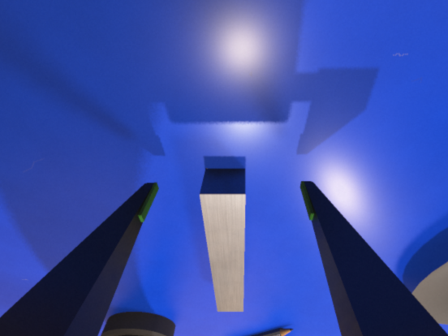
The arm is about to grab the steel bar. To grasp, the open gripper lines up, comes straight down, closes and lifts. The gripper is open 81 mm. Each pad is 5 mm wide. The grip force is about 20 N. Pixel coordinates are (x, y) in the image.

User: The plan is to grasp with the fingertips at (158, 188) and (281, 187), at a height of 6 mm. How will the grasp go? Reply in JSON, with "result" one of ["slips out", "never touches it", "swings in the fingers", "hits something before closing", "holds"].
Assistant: {"result": "swings in the fingers"}
